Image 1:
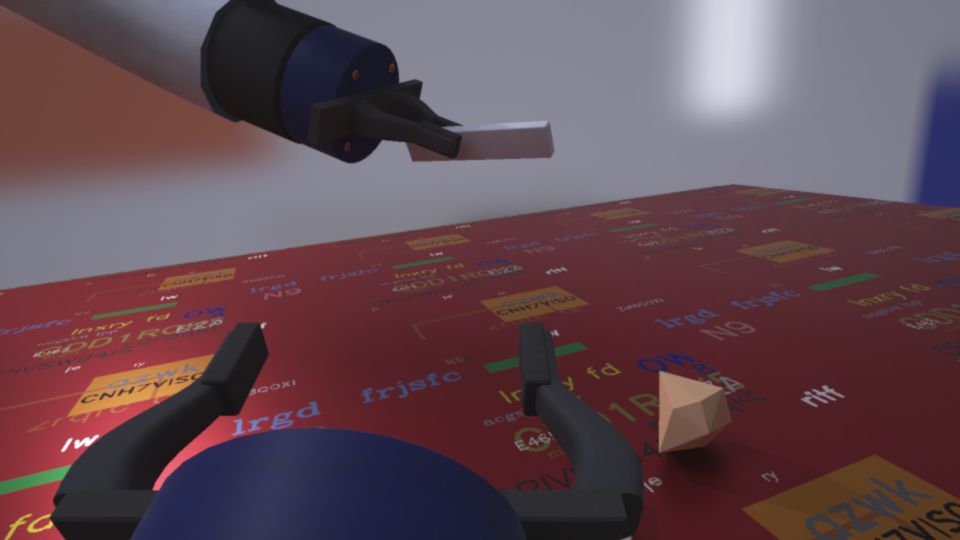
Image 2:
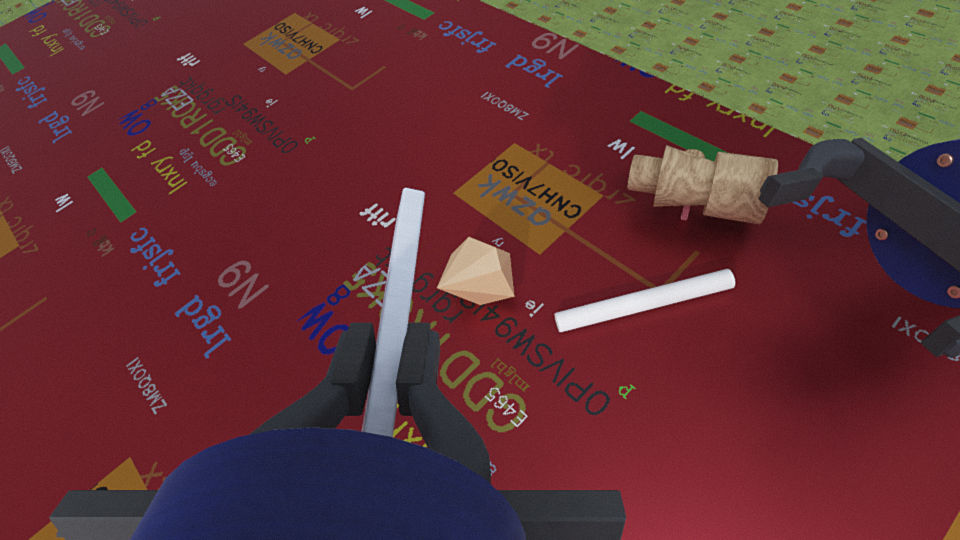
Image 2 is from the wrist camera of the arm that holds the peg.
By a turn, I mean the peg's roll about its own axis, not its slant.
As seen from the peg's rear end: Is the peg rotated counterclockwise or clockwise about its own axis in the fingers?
clockwise
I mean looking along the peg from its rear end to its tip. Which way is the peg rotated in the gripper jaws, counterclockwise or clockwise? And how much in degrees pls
clockwise, 15.5 deg
